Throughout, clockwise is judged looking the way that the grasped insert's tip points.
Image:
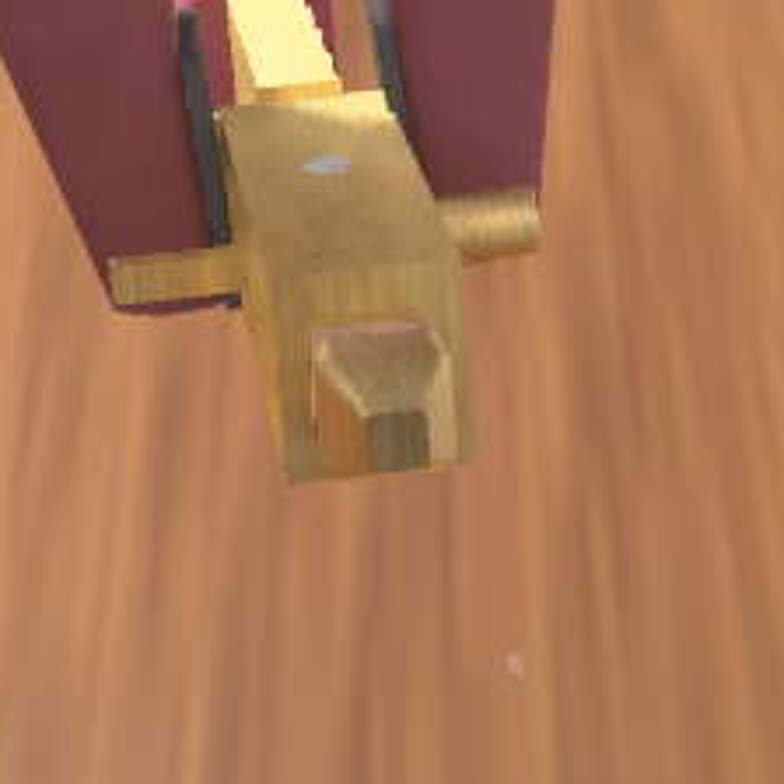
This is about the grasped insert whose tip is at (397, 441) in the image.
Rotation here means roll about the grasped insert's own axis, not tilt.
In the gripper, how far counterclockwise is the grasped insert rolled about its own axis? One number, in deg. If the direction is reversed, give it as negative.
+4.5
